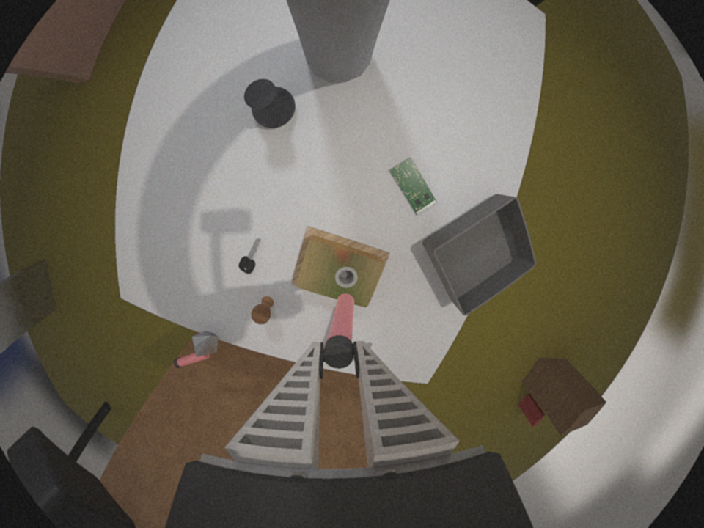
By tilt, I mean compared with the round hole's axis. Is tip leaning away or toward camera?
away

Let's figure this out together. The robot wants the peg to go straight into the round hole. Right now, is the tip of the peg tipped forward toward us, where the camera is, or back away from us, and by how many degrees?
Back away from us, 6 degrees.

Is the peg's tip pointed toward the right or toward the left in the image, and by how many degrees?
Toward the right, 4°

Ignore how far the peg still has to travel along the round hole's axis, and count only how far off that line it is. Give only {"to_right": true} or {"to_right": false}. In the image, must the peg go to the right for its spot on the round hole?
{"to_right": true}

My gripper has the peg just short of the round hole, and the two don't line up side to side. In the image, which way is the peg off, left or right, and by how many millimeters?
Left, 2 mm

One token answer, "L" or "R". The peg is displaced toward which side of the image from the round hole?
L

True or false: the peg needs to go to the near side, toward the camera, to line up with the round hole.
False
